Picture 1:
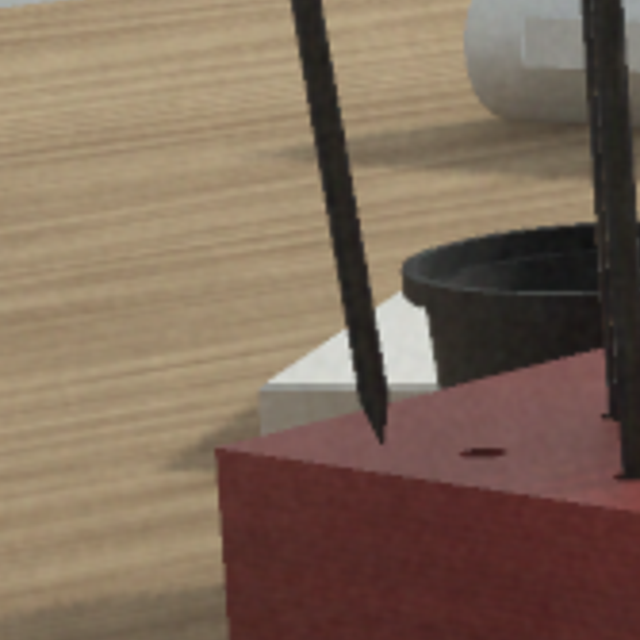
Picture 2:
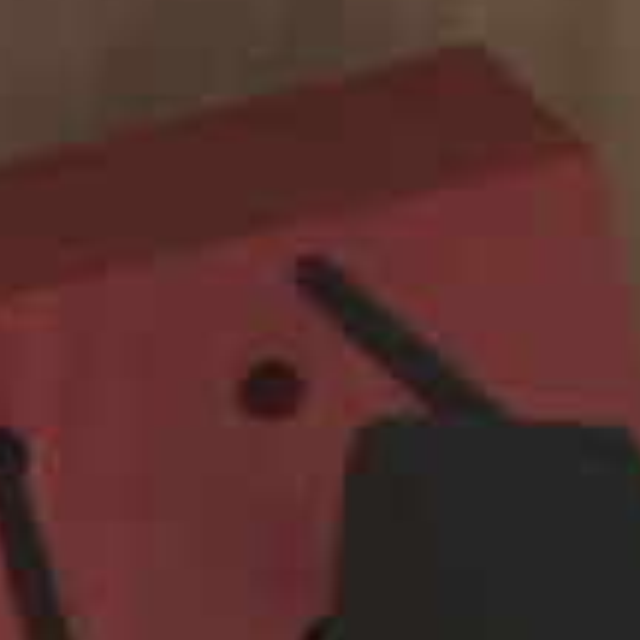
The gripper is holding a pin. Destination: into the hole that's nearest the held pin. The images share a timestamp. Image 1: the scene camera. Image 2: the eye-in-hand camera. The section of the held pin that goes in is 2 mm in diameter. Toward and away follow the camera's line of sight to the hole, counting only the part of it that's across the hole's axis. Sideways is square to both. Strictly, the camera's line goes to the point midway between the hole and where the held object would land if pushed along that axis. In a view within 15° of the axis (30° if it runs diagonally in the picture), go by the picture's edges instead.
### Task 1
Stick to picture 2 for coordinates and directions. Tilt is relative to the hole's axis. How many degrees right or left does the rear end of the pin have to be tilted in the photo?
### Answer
5° left.
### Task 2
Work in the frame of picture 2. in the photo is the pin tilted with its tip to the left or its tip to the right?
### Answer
left
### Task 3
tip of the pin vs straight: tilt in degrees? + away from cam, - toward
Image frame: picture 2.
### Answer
+2°
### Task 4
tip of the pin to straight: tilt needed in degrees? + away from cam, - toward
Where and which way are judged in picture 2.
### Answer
-2°
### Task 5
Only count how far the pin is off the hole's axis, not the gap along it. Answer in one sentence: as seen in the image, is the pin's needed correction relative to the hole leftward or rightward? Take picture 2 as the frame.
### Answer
Its needed correction is leftward.
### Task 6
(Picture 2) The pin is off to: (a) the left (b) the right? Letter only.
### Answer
b
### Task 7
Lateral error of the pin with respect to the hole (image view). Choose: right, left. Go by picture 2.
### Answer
Right
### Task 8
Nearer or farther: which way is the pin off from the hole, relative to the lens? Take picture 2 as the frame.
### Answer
Nearer
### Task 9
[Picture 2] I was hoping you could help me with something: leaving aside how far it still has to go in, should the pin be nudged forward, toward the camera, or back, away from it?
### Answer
back
